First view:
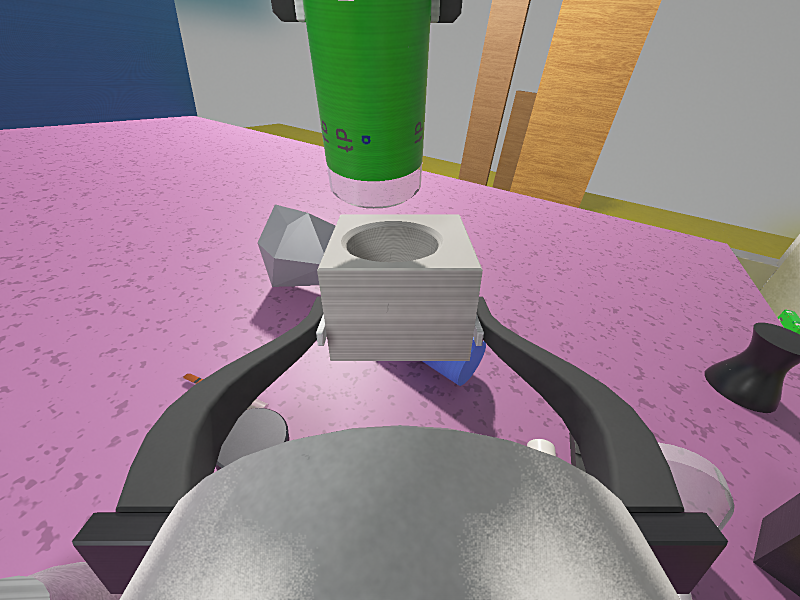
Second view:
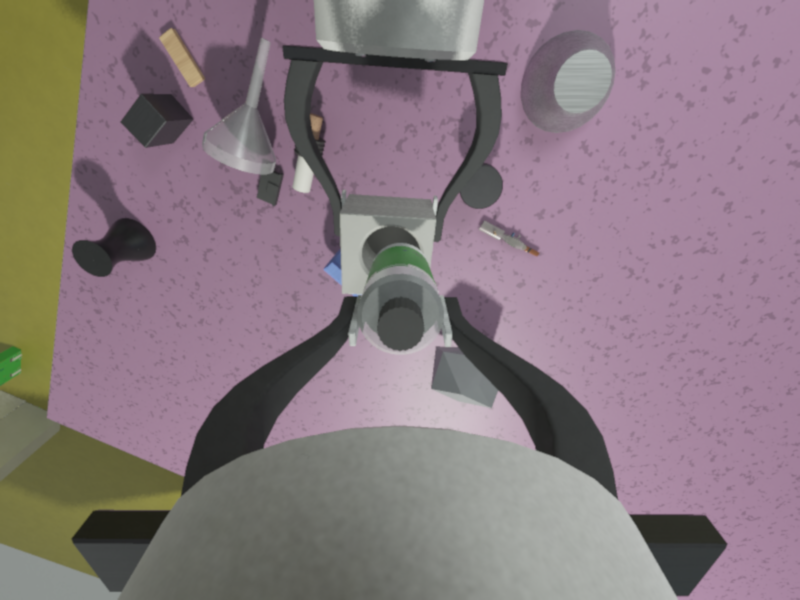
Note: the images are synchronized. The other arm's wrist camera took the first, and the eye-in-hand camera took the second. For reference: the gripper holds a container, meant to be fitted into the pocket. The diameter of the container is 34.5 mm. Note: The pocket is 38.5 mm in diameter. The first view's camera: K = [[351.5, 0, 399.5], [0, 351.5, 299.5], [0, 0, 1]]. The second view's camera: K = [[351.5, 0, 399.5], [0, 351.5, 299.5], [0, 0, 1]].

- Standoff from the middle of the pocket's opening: 21 mm
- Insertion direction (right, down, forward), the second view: [0.00, -0.52, 0.85]
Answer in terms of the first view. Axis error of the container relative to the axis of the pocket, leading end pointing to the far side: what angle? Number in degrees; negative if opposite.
13.0
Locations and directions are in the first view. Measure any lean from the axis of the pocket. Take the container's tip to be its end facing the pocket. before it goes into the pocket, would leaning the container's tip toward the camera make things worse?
no
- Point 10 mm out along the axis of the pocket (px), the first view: (392, 215)
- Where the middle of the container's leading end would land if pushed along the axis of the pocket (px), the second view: (400, 256)
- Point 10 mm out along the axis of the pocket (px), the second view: (390, 262)
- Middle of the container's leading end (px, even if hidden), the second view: (400, 271)
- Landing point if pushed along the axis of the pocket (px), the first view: (377, 239)
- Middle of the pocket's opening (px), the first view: (392, 239)
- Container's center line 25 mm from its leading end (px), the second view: (400, 282)
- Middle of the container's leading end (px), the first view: (375, 187)
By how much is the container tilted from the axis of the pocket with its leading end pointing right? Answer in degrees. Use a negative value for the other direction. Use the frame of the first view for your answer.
0.1
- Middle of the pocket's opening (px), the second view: (391, 256)
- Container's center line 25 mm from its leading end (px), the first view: (372, 117)
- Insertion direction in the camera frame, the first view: [0.00, 0.84, 0.55]
